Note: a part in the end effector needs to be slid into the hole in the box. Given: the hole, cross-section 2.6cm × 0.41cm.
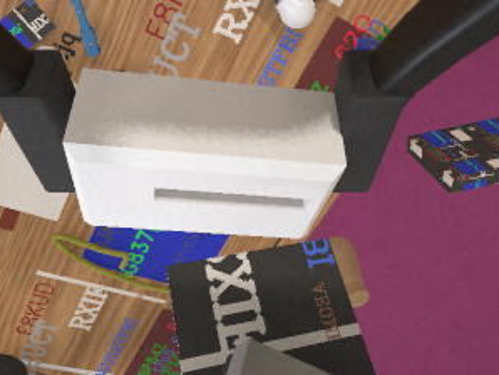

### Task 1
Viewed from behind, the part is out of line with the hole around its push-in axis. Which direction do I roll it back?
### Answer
Clockwise

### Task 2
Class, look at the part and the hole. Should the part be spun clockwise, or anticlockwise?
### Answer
clockwise

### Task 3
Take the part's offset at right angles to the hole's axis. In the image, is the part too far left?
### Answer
No

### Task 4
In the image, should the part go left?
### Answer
Yes

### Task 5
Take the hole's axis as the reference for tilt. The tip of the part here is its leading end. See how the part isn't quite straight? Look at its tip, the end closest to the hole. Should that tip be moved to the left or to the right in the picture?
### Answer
Right

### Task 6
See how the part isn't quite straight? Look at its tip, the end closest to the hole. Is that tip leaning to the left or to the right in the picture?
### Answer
Left

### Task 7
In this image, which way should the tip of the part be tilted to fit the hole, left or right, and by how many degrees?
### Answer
Right, 13 degrees

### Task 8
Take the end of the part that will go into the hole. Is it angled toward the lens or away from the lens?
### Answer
Toward the lens

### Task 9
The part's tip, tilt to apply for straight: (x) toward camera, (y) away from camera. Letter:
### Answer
y

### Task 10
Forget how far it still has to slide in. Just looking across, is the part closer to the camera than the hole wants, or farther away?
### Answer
closer
